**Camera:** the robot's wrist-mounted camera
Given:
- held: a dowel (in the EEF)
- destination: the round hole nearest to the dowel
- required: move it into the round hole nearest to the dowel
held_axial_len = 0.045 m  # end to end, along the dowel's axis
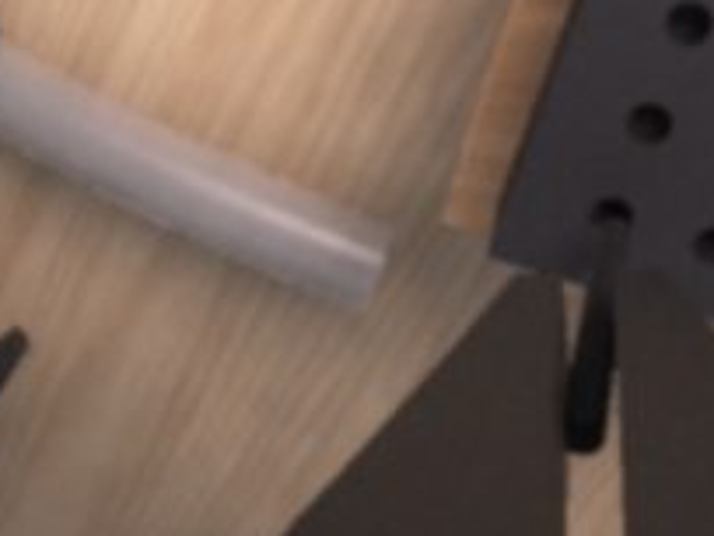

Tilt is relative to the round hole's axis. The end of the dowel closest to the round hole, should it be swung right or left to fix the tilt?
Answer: It should be swung left.
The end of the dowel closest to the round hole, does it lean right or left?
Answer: It leans right.
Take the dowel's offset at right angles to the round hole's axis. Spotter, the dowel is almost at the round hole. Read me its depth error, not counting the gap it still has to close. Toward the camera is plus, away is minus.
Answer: -1.1 mm
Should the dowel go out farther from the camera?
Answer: No
